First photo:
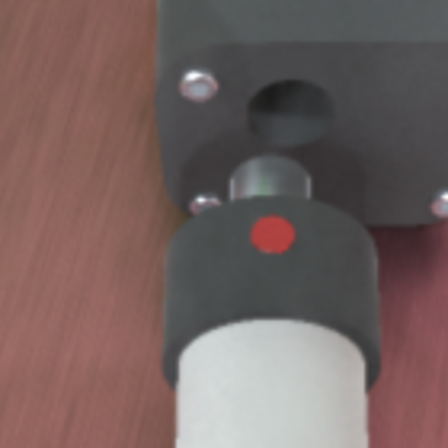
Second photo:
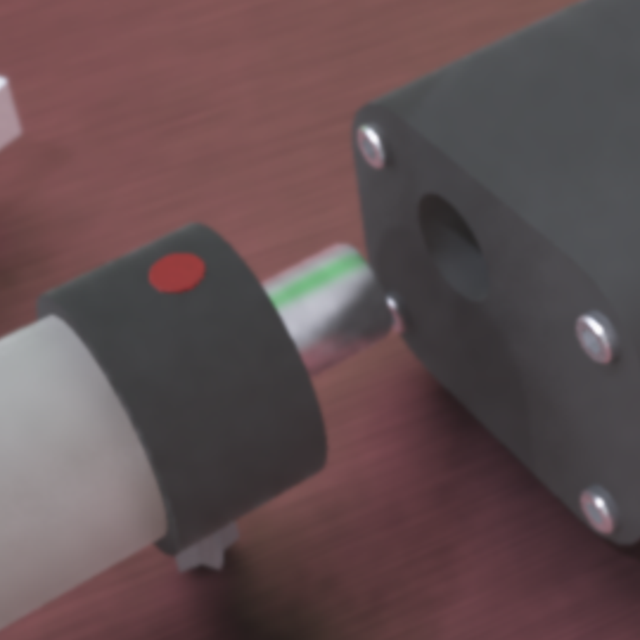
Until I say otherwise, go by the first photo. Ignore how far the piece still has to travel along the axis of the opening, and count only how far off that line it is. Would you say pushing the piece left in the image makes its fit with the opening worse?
Yes

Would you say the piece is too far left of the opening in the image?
Yes

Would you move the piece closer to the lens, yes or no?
Yes

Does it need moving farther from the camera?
No.
